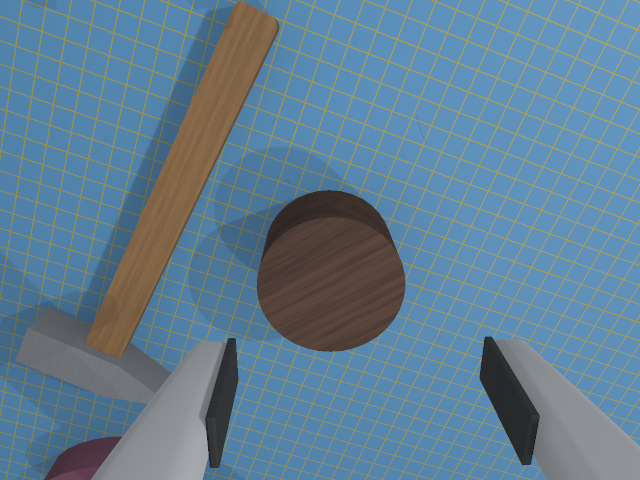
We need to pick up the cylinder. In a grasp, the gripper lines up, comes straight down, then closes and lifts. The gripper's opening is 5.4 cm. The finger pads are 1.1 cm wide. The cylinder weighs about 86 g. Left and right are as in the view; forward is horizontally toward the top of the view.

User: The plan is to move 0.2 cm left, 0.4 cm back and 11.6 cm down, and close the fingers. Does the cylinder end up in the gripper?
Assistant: No.

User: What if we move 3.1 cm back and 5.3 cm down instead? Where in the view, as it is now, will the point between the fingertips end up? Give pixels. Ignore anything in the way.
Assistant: (344, 347)

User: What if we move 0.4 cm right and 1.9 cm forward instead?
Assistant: (381, 280)

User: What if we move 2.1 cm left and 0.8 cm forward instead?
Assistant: (264, 324)

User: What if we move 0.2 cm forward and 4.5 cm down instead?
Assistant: (347, 267)

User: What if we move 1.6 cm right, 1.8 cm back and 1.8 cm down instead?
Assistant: (410, 377)
